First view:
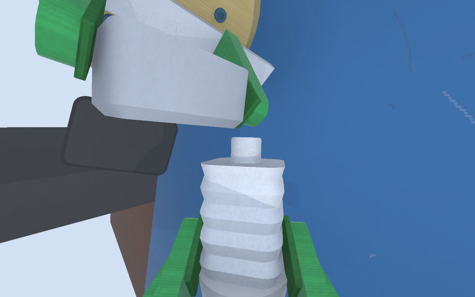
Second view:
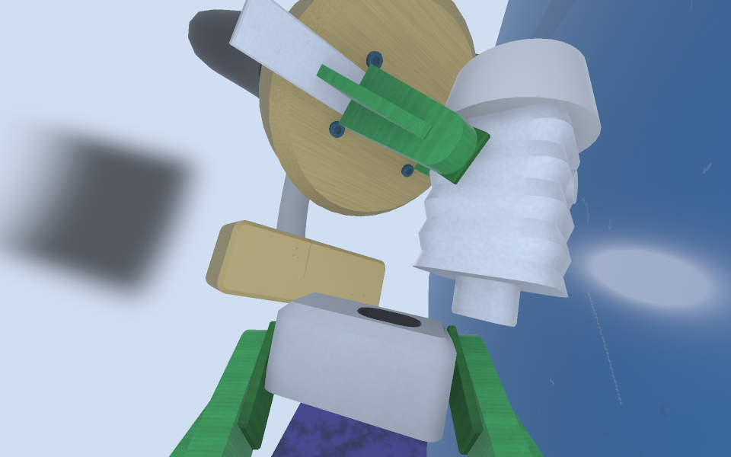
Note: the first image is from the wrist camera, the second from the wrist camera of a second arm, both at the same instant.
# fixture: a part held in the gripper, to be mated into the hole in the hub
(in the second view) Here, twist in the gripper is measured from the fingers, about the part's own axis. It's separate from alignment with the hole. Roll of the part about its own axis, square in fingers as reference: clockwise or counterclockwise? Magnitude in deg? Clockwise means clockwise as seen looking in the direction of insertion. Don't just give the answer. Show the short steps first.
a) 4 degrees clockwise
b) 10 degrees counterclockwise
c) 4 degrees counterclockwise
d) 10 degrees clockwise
Across its tip, its midline runs from [455, 312] to [513, 326]
Square in the fingers, that would run from [457, 312] to [511, 326]
So it's rolled about 10° counterclockwise
So: b
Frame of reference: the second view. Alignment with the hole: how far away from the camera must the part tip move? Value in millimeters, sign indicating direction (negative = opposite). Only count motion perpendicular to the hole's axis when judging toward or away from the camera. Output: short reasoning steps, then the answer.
The second view: tip at [482, 319], hole at [389, 316]
The first view: tip at [246, 137], hole at [190, 123]
Let g be the gap along the axis, d the offset away from the second view's camera, and s the offset to the right in the second view
s ≈ 17.9 mm
In the second view it looks 3.4 mm out along the axis: 0.98 g + 0.22 d - 0.03 s = 3.4
In the first view it looks 18.1 mm across the axis (right is positive): 0.62 d + 0.79 s = 18.1
Solving: g = 2.6 mm, d = 6.4 mm
So: -6.4
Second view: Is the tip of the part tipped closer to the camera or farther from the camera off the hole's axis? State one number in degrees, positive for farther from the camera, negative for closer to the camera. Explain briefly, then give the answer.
Tip at [482, 319]
50 mm back along its center line: [511, 100]
If it were straight, that would be at [521, 84]
The difference has a component of 16.2 px farther from the camera
At about 2.62 px/mm, that's 16.2 / 2.62 = 6.2 mm
Its back end leans asin(6.2 / 50) = 7° that way, so its tip points closer to the camera
So: -7
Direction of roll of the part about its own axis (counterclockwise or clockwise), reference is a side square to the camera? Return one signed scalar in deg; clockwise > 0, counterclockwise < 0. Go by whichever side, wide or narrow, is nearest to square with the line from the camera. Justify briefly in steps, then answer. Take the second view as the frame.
Across its tip, its midline runs from [455, 312] to [513, 326]
Square to the camera, that would run from [453, 312] to [513, 326]
So it's rolled about 18° clockwise
So: 18
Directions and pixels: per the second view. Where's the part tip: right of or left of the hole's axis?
right
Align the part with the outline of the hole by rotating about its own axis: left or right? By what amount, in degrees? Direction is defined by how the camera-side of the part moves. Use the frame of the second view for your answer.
right, 30 degrees
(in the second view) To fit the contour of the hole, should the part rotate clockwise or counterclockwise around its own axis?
counterclockwise
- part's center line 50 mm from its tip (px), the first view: [243, 287]
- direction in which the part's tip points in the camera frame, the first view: [0.02, -1.00, -0.03]
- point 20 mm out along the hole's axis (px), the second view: [406, 218]
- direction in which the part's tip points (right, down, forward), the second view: [-0.20, 0.96, -0.17]
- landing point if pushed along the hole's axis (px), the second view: [480, 332]
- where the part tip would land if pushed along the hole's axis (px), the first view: [247, 129]
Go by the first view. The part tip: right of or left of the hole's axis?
right
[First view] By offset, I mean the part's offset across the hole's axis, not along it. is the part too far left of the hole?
no
